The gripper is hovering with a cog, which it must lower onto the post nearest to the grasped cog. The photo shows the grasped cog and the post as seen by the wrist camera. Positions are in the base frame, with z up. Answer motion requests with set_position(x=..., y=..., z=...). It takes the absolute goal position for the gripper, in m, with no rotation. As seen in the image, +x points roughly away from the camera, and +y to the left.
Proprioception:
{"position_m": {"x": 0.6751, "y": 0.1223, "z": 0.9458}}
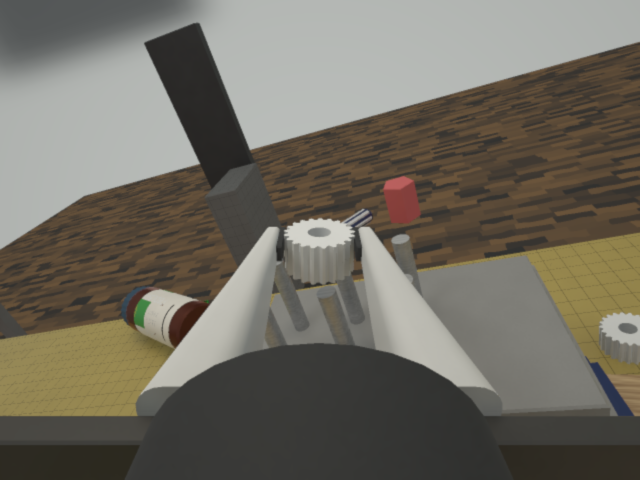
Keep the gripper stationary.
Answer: set_position(x=0.6751, y=0.1223, z=0.9458)
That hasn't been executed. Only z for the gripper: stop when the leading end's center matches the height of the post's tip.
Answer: set_position(x=0.6751, y=0.1223, z=0.9332)
